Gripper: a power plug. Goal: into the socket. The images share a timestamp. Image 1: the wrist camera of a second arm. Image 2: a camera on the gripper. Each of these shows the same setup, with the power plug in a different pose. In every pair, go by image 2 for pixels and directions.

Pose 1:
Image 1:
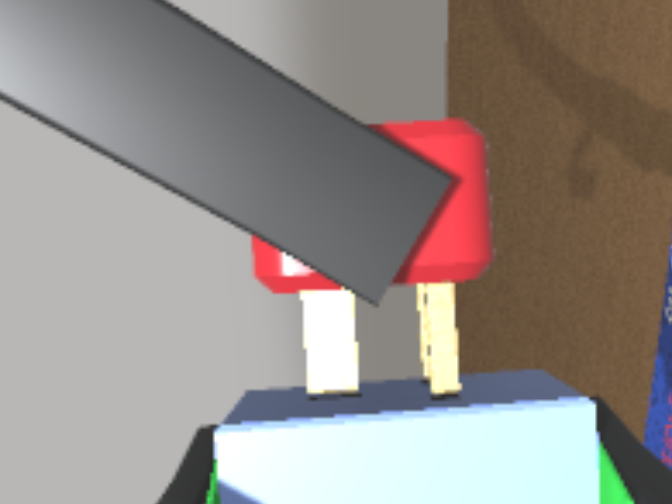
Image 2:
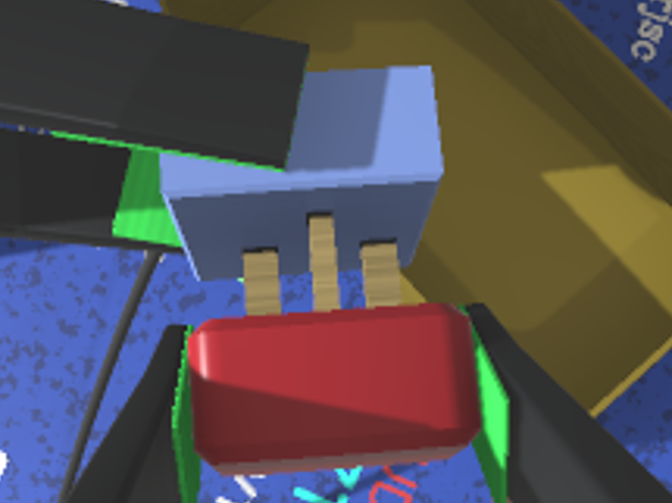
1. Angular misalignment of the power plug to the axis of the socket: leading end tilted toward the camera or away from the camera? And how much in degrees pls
0°

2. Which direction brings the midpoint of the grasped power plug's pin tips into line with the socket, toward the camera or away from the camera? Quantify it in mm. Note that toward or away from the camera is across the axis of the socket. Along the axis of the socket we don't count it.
0.0 mm

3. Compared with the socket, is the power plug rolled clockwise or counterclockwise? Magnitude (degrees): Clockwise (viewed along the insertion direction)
0°
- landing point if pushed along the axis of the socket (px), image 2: (319, 231)
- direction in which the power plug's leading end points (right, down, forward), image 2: [-0.09, -0.97, 0.23]

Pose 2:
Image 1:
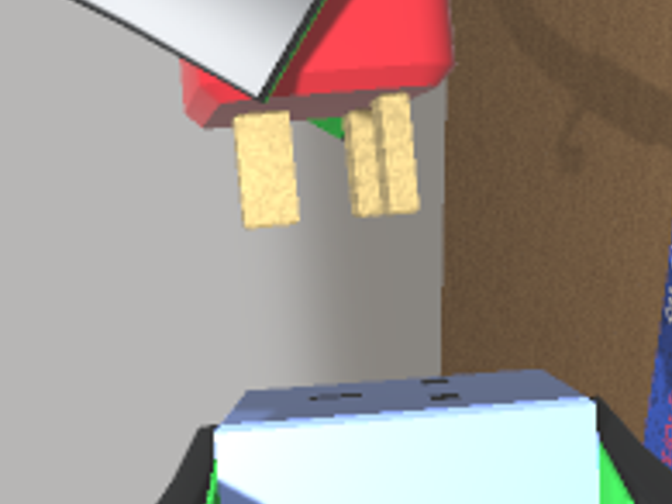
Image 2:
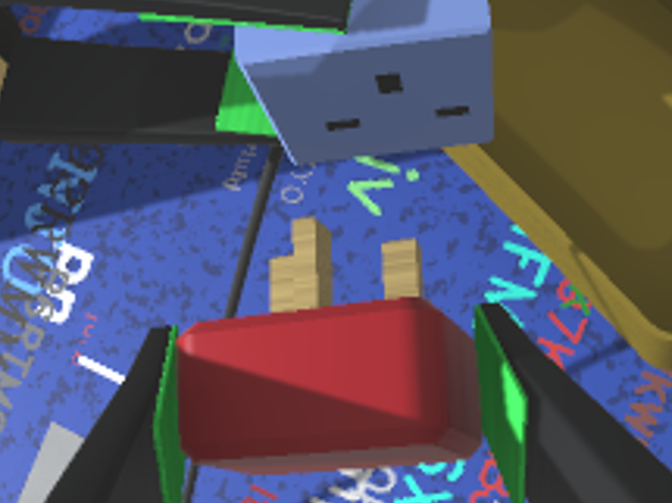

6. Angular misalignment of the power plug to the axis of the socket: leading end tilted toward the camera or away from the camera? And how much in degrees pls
away, 2°

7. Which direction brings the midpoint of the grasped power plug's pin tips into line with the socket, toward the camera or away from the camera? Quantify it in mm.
away, 6.1 mm

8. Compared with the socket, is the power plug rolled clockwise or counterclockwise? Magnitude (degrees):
counterclockwise, 11°
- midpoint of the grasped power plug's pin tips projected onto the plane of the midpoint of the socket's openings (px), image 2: (316, 93)
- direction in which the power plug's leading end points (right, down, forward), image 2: [-0.05, -0.96, 0.26]

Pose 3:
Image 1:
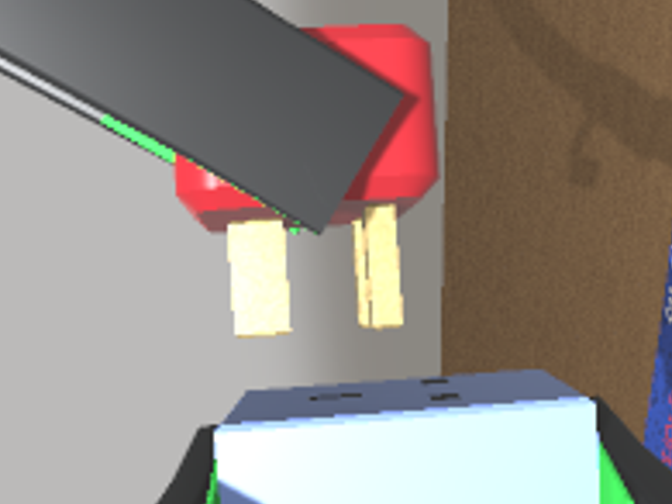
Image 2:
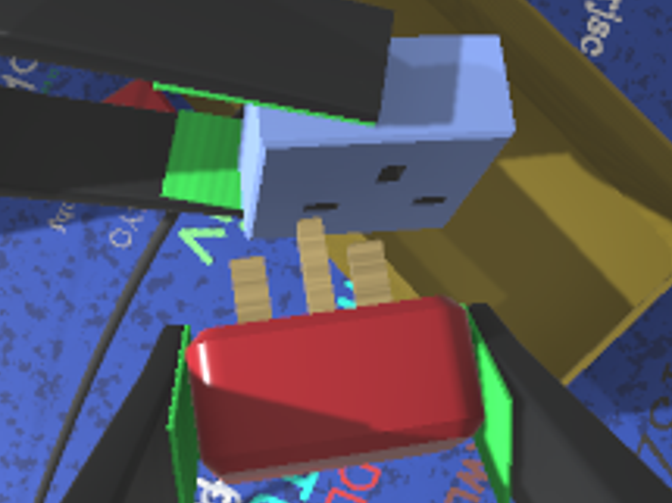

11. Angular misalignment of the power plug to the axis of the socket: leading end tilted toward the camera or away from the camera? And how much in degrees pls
0°

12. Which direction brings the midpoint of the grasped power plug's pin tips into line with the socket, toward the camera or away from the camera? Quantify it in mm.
away, 12.2 mm

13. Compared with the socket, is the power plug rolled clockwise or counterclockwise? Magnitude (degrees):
counterclockwise, 4°
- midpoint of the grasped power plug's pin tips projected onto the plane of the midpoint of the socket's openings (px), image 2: (300, 175)
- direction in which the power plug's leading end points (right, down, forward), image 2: [-0.16, -0.96, 0.22]

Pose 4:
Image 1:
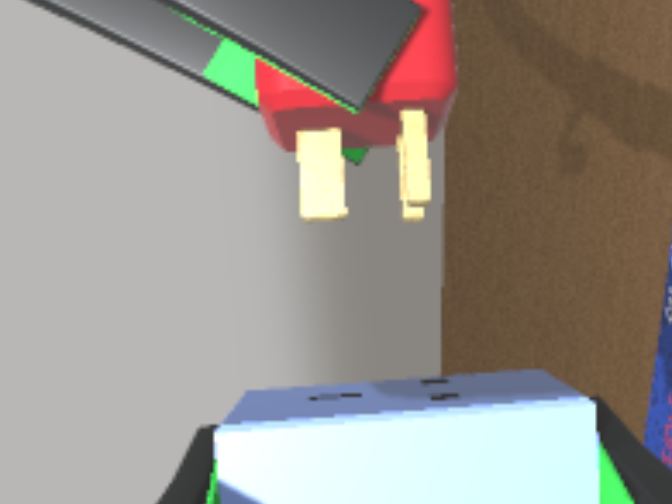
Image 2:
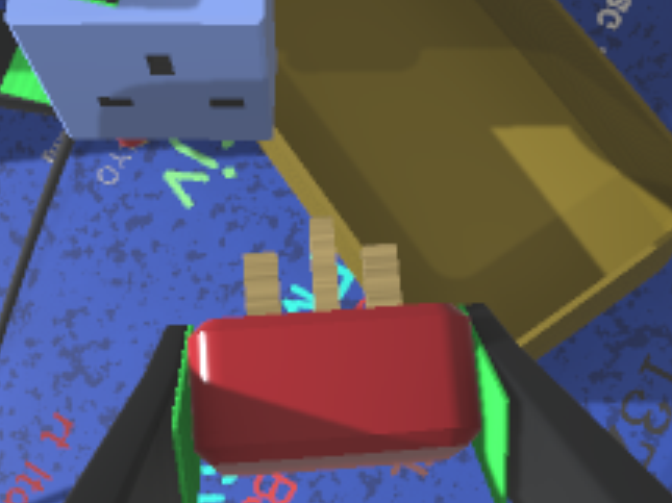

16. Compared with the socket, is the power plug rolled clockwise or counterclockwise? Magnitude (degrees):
0°
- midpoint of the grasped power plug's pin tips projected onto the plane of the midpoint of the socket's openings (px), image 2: (323, 84)
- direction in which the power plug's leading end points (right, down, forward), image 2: [-0.09, -0.97, 0.23]
